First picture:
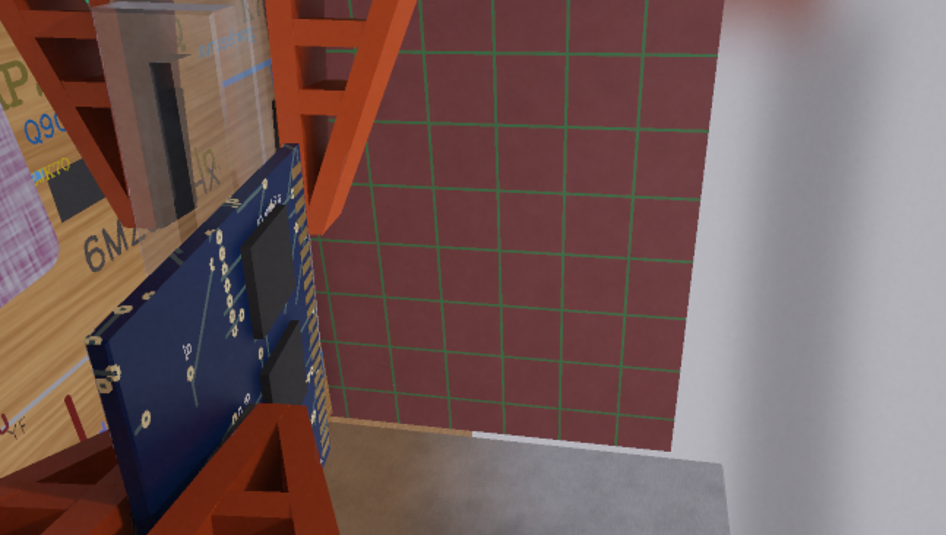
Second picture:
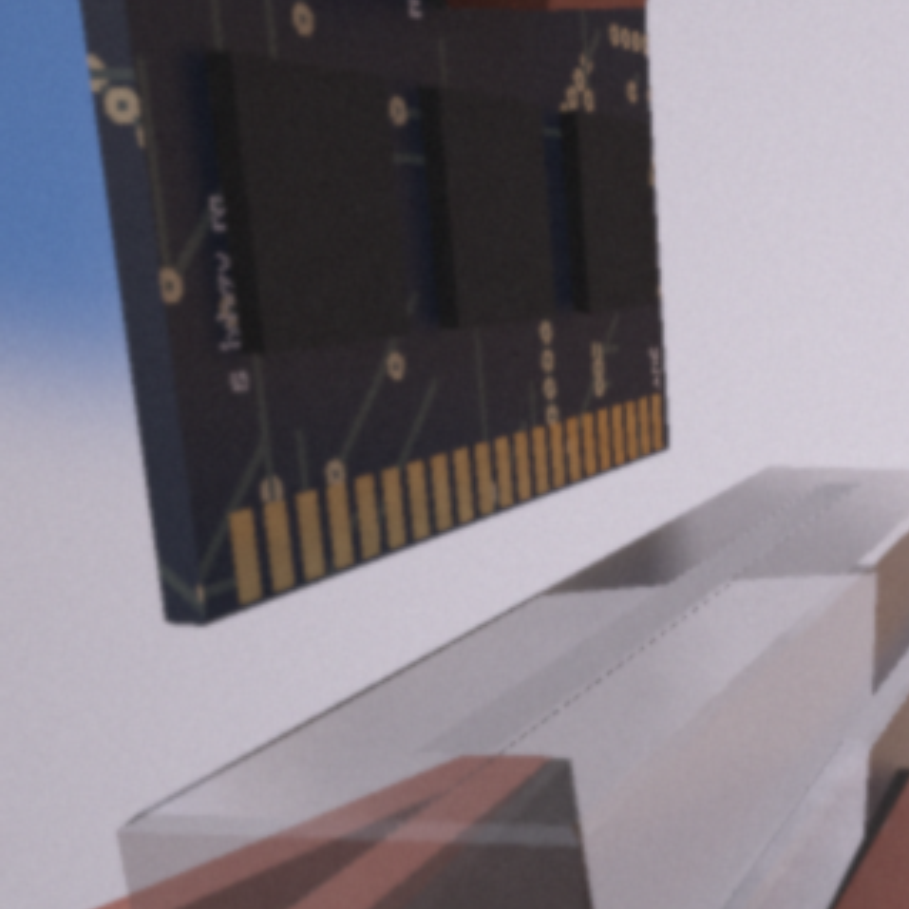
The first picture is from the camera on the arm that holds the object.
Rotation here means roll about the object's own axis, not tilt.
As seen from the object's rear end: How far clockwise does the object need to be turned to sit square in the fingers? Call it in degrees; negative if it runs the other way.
0
